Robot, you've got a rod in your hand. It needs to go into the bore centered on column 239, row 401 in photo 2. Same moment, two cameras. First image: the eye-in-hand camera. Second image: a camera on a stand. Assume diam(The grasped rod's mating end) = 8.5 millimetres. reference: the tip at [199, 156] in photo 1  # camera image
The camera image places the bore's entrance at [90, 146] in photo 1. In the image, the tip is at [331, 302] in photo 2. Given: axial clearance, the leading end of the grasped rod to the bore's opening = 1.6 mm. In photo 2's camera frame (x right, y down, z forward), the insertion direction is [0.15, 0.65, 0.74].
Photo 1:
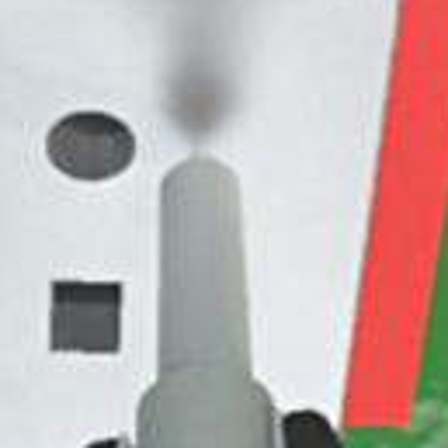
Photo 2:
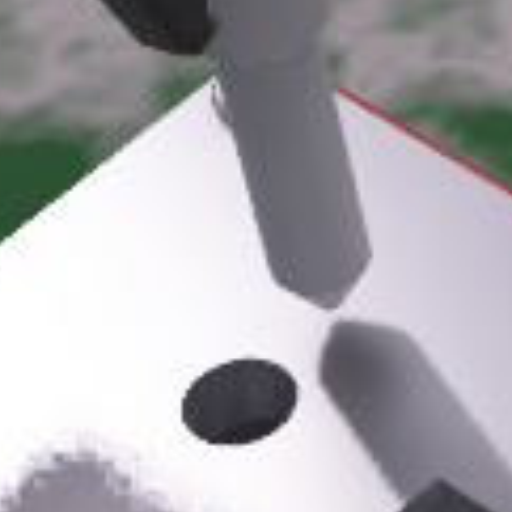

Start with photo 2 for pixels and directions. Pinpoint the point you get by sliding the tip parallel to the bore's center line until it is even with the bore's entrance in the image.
[334, 315]
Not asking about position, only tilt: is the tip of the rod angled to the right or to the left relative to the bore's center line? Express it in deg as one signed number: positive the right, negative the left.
0
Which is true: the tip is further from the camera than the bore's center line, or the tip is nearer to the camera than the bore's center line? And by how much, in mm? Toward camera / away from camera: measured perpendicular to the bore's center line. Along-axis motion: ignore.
6.6 mm further
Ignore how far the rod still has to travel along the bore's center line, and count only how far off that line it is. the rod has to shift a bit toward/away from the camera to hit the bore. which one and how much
toward, 6.6 mm
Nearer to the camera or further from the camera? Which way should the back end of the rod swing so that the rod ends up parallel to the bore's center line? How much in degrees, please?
0°
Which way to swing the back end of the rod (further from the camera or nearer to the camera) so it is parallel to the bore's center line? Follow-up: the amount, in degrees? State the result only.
0°
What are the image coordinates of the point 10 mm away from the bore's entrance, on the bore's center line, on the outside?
[214, 316]
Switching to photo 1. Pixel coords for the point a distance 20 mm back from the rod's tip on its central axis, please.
[203, 306]
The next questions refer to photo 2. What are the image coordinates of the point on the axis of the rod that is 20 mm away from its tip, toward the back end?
[285, 123]
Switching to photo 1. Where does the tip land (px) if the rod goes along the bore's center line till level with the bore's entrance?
[199, 146]
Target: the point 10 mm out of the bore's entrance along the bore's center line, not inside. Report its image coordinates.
[84, 215]
